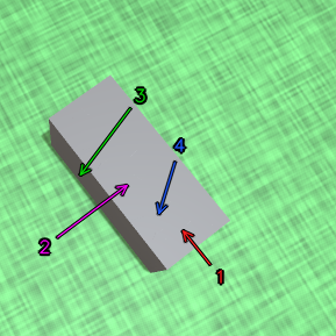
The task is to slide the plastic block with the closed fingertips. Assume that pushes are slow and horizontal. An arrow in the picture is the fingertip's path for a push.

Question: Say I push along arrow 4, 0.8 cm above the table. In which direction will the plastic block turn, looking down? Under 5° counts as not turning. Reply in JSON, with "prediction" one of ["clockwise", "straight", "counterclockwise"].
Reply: {"prediction": "clockwise"}
